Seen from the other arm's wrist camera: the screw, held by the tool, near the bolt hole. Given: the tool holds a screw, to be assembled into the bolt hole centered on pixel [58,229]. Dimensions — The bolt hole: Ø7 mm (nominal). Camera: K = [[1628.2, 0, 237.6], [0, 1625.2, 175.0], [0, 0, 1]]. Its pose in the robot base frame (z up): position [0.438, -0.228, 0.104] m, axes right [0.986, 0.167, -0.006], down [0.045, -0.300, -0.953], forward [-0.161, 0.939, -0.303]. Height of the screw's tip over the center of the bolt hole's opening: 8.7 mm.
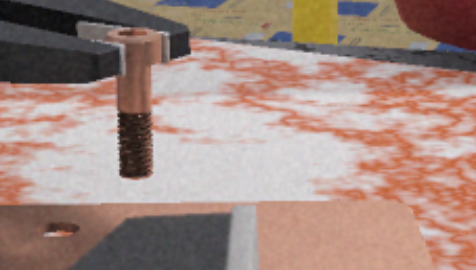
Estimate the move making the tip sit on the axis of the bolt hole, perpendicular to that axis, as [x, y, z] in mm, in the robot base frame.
[-12.4, -4.5, 0.0]
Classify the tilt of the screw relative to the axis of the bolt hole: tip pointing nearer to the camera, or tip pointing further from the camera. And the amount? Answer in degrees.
0 degrees
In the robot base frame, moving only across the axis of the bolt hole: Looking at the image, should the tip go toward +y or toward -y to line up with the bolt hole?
-y
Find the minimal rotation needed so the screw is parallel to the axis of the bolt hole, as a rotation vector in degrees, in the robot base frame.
[0, 0, 0]
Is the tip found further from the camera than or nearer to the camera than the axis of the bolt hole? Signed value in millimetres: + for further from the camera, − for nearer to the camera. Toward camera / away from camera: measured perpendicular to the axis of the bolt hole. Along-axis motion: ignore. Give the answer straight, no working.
1
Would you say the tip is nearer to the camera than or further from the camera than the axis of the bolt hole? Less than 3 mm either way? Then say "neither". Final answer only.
neither
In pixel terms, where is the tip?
x=136, y=174
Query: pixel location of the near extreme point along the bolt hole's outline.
x=58, y=236
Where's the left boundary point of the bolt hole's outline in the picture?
x=37, y=229
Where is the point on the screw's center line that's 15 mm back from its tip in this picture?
x=133, y=87
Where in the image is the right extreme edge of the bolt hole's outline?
x=79, y=228
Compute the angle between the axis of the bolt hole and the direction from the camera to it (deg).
71 degrees
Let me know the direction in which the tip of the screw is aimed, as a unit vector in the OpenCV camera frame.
[0.01, 0.95, 0.30]
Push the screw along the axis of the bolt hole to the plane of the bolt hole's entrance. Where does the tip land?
x=137, y=224
